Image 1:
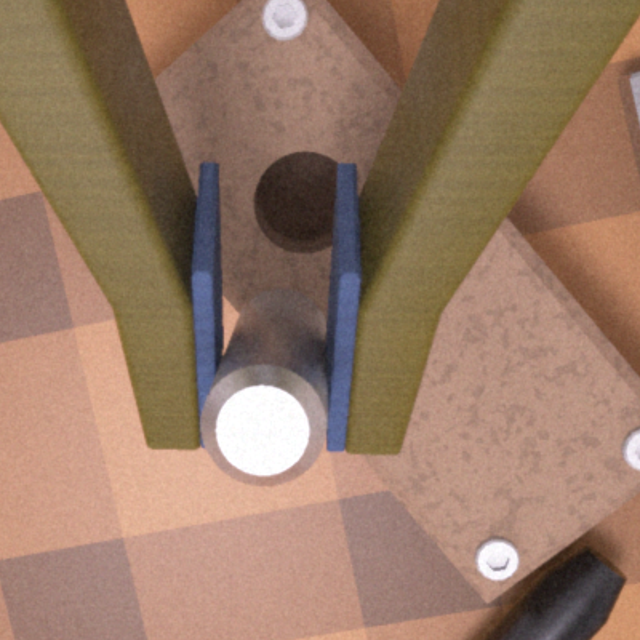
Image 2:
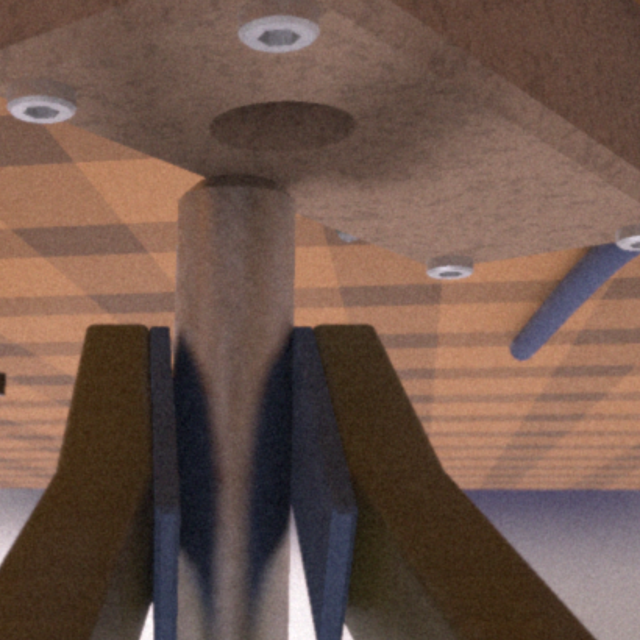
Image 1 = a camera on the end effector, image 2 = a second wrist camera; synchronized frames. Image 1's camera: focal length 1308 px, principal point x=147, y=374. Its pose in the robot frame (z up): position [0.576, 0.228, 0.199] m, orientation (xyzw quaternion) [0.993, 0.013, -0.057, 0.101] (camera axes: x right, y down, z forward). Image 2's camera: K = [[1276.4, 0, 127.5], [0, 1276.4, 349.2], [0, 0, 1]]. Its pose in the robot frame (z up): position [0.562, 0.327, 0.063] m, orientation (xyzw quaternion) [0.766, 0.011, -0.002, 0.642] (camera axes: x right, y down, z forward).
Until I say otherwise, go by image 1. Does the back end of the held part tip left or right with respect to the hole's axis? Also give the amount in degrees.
left, 1.1 deg
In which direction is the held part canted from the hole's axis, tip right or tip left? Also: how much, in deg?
right, 1.1 deg
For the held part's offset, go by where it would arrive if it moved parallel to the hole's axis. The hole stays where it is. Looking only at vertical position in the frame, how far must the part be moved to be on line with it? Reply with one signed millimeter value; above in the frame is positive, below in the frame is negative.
+17.5 mm
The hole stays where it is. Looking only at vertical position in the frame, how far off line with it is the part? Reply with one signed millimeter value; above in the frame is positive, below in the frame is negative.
-17.5 mm
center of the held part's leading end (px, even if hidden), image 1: x=281, y=331
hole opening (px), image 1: x=304, y=202
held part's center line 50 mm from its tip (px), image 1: x=264, y=422
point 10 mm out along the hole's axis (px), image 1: x=304, y=208
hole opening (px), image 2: x=282, y=127
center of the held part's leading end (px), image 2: x=237, y=186
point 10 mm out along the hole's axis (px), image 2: x=282, y=232
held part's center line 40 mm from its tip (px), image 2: x=228, y=569
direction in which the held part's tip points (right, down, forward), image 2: [0.04, -0.99, 0.16]
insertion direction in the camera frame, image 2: [0.02, -0.98, 0.17]
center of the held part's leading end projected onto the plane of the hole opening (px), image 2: x=237, y=184
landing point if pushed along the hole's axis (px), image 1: x=281, y=331
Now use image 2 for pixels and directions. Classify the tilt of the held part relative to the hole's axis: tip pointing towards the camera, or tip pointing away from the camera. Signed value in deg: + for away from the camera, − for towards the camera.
-0.6
